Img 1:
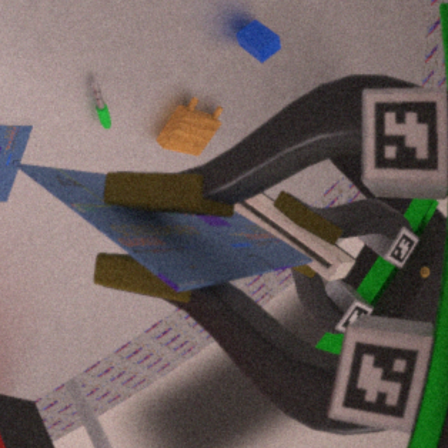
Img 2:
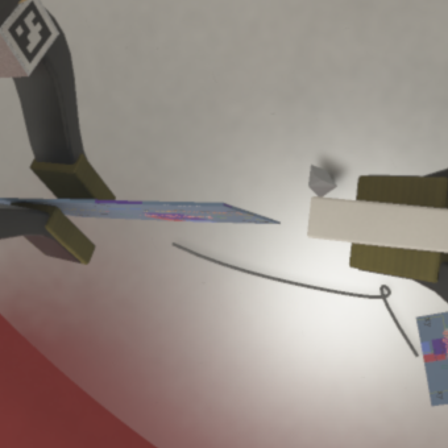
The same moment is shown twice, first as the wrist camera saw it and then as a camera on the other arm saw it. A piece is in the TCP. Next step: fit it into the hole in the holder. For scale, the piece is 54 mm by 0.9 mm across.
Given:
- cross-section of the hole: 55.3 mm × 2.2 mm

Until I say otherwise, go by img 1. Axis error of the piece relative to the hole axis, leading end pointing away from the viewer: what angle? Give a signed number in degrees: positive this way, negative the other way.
-3
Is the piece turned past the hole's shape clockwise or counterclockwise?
counterclockwise
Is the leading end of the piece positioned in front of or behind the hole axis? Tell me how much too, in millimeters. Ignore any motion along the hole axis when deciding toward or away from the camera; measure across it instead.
behind, 2.5 mm
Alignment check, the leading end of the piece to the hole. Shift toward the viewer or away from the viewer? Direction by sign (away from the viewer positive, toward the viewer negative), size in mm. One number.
-2.5
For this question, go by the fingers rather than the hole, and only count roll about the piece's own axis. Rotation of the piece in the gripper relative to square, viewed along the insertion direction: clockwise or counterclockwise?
Clockwise
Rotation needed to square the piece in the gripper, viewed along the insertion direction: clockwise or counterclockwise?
Counterclockwise
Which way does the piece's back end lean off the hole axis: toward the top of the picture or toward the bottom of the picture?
down
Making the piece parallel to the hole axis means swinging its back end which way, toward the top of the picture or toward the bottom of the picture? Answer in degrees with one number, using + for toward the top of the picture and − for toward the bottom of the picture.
4
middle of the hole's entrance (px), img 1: (273, 224)
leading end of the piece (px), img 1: (250, 221)
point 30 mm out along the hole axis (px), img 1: (246, 219)
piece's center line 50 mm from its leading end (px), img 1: (175, 220)
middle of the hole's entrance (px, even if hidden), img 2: (326, 218)
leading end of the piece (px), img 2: (257, 215)
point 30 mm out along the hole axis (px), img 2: (222, 207)
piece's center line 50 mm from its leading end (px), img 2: (110, 211)
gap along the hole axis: 19.9 mm
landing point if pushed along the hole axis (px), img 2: (327, 223)
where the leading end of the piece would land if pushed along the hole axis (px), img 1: (267, 224)
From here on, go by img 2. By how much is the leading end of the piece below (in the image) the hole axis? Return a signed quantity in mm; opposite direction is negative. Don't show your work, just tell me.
1.2
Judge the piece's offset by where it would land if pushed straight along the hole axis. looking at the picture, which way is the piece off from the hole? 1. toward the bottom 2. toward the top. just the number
1
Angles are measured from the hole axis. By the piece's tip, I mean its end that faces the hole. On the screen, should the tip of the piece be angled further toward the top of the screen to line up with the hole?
No
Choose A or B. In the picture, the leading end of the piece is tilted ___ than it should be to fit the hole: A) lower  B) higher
B
